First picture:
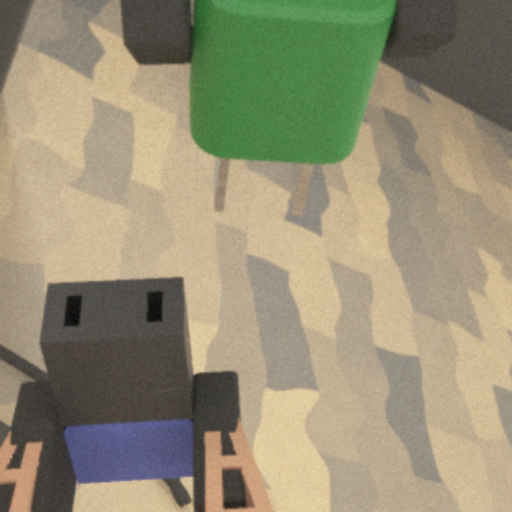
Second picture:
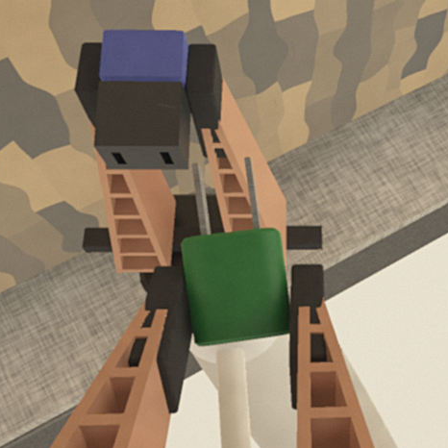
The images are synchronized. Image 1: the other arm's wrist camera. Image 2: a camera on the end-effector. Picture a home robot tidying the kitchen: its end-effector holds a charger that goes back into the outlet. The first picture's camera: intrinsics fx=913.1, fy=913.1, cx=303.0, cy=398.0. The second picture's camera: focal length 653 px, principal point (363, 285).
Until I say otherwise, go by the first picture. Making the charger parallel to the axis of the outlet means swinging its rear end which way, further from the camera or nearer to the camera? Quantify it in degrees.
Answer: further, 15.2°

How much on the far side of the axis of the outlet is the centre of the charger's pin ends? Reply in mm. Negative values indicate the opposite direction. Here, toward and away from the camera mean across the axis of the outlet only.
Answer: 13.7

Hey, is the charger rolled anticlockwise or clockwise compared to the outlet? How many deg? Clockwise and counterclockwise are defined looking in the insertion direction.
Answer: 0.0°

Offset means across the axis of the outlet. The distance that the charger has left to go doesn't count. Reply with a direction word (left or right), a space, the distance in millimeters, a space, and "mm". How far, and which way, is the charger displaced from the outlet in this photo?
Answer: right 24.3 mm
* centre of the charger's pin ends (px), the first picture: (257, 199)
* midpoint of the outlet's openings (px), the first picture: (114, 308)
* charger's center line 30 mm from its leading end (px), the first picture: (282, 53)
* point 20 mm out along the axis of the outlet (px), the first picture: (94, 202)
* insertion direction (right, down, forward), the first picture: [-0.02, 0.67, 0.74]
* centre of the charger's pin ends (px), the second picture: (222, 162)
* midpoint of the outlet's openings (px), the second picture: (143, 158)
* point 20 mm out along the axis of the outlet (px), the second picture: (138, 227)
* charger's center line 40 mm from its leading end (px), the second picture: (243, 321)
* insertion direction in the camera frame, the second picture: [-0.04, -0.96, 0.27]
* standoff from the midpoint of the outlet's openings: 8.7 mm
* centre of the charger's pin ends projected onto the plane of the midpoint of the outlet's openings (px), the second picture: (223, 130)
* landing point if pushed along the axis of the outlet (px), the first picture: (258, 242)

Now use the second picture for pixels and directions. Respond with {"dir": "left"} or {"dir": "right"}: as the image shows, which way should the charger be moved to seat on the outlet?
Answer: {"dir": "left"}

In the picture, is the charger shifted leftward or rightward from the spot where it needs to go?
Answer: It's shifted rightward.

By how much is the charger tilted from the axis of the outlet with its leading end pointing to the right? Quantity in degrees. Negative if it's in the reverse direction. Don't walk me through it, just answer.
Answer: -9.7

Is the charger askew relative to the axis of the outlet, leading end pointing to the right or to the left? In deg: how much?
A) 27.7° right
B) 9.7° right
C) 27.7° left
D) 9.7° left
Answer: D
